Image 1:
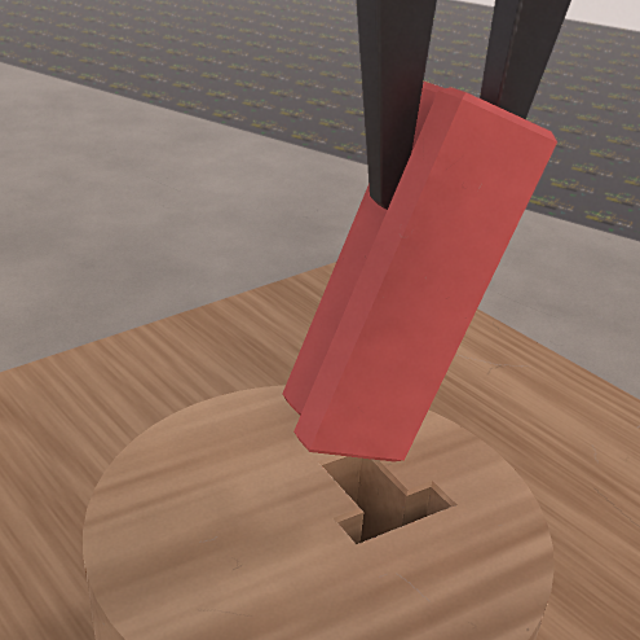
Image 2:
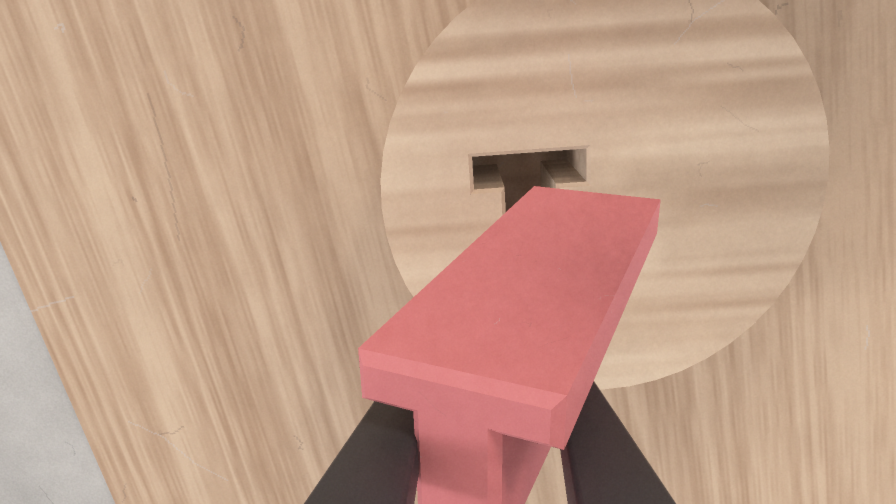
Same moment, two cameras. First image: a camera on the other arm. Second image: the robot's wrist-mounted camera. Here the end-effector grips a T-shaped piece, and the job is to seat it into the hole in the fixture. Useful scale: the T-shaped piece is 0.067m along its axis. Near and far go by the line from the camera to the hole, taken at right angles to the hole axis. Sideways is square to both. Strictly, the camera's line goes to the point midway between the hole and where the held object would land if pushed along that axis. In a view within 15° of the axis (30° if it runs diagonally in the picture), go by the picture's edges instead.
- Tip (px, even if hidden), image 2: (592,248)
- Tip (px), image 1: (326,429)
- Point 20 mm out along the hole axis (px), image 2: (543,235)
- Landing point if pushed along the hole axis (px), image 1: (322,488)
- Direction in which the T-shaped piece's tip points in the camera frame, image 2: [0.41, -0.36, 0.84]
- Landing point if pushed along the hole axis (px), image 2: (578,226)
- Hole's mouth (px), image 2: (531,208)
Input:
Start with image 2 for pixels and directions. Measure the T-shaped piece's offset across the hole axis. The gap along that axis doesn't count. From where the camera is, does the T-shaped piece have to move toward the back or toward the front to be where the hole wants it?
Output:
front
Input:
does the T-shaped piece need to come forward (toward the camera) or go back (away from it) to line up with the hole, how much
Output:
forward, 8 mm
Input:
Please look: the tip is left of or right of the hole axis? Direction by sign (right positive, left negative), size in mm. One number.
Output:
7
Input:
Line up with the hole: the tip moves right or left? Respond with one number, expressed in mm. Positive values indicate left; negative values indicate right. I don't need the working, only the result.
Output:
7
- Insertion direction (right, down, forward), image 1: [-0.03, 0.81, 0.59]
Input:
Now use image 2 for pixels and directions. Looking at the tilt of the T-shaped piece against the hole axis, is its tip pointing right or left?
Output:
Right
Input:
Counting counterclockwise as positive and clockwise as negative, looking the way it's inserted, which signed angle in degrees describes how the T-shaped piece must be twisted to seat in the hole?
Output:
4.0°
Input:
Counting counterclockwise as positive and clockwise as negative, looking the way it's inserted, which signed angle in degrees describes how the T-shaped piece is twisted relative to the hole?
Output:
-4.0°
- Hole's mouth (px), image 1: (372,487)
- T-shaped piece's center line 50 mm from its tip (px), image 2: (506,384)
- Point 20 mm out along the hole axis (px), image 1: (382,412)
